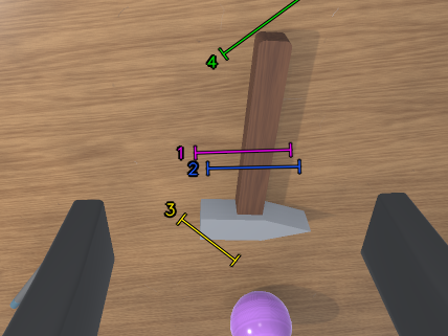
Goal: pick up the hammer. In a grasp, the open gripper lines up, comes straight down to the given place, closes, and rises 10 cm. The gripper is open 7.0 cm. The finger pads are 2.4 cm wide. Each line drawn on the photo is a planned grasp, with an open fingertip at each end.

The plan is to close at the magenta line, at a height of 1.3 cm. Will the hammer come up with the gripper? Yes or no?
Yes
